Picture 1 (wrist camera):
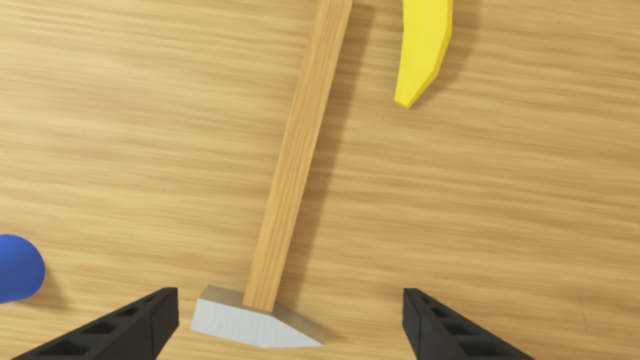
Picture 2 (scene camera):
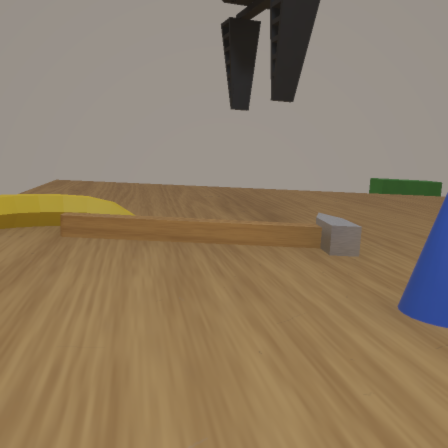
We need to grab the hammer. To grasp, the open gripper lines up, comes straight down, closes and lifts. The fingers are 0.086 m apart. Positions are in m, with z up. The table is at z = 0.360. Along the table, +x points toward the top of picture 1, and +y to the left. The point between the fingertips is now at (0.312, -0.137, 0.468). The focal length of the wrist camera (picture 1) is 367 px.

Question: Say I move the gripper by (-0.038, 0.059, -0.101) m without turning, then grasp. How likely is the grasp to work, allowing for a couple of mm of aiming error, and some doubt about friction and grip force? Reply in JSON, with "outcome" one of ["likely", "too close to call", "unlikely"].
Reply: {"outcome": "too close to call"}

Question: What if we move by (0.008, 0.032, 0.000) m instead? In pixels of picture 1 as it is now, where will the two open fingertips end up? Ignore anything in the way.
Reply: (92, 285) and (318, 286)

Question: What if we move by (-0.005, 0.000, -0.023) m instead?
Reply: (198, 293) and (390, 293)

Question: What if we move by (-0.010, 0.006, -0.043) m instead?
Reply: (200, 284) and (371, 285)

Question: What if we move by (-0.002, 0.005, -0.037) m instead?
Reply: (198, 273) and (375, 274)

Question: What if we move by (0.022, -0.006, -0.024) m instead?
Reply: (211, 233) and (405, 234)

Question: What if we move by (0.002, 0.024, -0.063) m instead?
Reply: (177, 249) and (332, 250)
